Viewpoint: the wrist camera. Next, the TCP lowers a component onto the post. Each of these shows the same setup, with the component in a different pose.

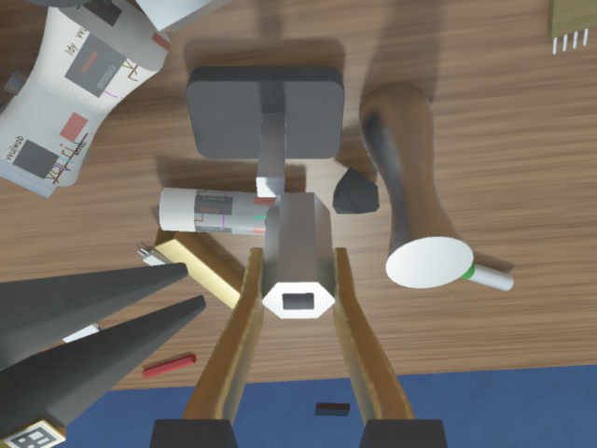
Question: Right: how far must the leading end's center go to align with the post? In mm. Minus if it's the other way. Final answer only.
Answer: -10.0

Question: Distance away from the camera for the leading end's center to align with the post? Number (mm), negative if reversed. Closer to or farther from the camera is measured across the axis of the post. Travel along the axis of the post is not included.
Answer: -5.5

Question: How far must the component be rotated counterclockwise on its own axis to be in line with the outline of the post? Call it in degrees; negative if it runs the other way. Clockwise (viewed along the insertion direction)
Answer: -2

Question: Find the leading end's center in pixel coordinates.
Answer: (298, 211)

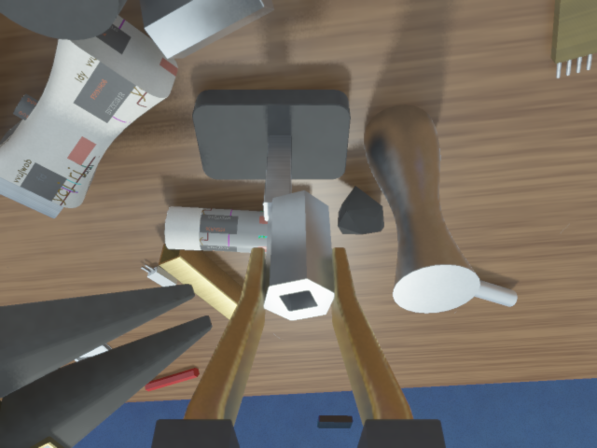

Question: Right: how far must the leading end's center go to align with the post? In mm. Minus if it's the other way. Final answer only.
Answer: -7.2

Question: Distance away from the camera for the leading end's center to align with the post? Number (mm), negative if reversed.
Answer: 0.4

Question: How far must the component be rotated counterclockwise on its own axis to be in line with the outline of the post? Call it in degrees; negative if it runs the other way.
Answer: -18

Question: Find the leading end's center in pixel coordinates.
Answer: (297, 212)

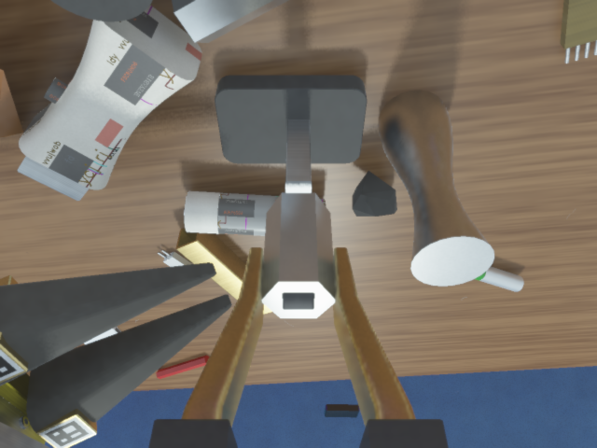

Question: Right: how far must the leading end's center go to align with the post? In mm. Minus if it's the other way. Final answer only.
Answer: 0.0

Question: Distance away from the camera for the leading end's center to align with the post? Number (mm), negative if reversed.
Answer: 0.0

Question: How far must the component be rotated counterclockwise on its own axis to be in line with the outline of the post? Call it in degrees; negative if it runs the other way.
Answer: 0

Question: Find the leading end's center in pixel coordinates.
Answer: (298, 212)
